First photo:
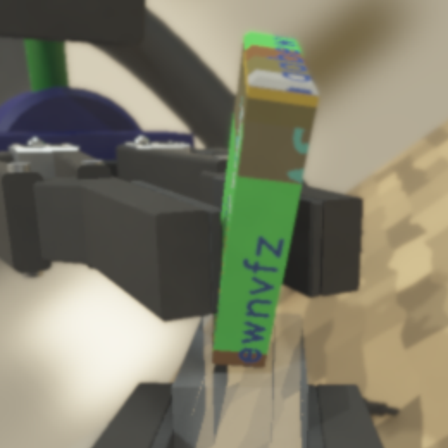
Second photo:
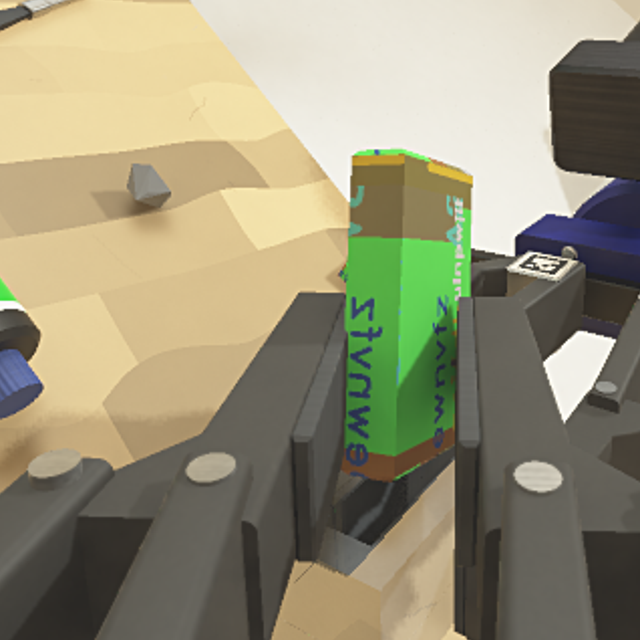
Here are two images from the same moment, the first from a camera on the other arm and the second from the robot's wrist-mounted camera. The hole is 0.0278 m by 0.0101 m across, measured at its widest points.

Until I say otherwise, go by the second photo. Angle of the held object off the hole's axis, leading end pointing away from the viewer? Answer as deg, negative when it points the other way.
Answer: -20
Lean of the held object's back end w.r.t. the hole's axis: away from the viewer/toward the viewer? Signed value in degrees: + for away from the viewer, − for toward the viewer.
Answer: 20
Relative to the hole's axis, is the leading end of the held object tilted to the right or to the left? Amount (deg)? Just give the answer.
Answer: 2° left
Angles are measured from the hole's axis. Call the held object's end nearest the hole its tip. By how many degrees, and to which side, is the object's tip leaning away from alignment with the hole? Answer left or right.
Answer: 2 degrees, left
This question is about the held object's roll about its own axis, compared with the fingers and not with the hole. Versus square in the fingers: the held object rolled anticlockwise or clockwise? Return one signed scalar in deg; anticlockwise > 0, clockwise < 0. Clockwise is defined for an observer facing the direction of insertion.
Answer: -23
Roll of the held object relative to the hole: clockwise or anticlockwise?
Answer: Anticlockwise
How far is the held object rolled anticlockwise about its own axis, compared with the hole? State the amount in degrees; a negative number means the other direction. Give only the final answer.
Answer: 6
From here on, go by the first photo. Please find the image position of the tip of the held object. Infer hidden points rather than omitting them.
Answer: [236, 321]
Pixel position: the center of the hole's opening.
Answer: [247, 344]
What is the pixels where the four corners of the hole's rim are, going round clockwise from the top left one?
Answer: [227, 320], [274, 321], [271, 373], [212, 372]
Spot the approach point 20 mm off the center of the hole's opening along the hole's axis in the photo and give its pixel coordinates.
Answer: [246, 240]
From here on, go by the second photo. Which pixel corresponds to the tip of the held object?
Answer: [408, 458]
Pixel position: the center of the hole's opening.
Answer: [396, 480]
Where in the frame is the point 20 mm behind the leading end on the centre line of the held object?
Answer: [412, 332]
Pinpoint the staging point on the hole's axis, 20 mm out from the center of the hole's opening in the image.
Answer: [395, 371]
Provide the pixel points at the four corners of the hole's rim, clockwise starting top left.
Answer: [316, 520], [416, 429], [464, 446], [370, 546]
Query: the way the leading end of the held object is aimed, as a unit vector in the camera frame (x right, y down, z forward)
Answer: [-0.03, 1.00, -0.06]
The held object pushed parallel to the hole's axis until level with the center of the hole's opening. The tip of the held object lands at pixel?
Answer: [408, 482]
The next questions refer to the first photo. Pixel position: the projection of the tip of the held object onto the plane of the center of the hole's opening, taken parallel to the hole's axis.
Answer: [236, 345]
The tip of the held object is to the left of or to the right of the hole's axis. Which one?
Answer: Left
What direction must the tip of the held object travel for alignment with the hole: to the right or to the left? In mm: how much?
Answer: 2.0 mm right
